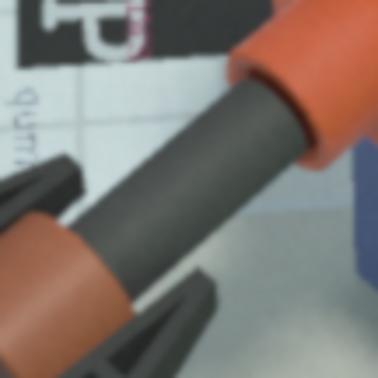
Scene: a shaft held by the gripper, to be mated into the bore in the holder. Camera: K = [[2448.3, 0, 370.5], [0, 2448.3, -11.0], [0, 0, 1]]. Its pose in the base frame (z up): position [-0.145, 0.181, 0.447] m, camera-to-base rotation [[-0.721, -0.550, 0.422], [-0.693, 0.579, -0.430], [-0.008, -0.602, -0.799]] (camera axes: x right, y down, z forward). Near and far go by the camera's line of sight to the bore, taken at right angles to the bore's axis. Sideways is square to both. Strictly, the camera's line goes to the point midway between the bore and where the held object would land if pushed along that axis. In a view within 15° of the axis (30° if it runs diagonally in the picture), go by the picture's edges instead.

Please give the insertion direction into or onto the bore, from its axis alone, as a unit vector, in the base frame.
[0.00, -1.00, 0.00]

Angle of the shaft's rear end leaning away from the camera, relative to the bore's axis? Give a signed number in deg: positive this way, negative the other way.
+0.3

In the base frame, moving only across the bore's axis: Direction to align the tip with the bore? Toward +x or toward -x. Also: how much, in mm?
0.1 mm +x

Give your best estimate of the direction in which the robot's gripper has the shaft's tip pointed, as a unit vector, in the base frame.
[0.00, -1.00, 0.01]

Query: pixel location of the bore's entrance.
x=275, y=113

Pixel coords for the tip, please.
x=271, y=118

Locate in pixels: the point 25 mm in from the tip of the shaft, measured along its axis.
x=150, y=221

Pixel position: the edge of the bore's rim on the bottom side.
x=309, y=153

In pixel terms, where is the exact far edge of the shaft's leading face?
x=257, y=129

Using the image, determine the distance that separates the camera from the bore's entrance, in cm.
37.1 cm

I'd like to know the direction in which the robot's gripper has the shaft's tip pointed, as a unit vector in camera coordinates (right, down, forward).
[0.69, -0.59, 0.42]

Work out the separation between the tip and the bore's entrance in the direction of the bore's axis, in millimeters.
1.1

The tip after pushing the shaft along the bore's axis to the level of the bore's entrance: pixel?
x=276, y=113
